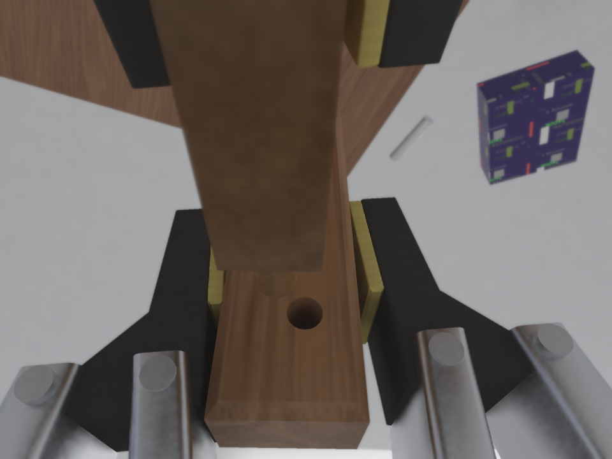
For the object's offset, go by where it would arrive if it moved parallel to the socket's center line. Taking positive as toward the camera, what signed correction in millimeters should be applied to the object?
-2 mm

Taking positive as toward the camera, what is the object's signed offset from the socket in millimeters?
+2 mm

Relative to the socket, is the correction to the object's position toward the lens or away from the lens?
Away from the lens

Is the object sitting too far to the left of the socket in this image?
Yes

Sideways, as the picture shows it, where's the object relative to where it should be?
Too far left

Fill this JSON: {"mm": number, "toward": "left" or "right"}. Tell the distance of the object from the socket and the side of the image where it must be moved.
{"mm": 4, "toward": "right"}
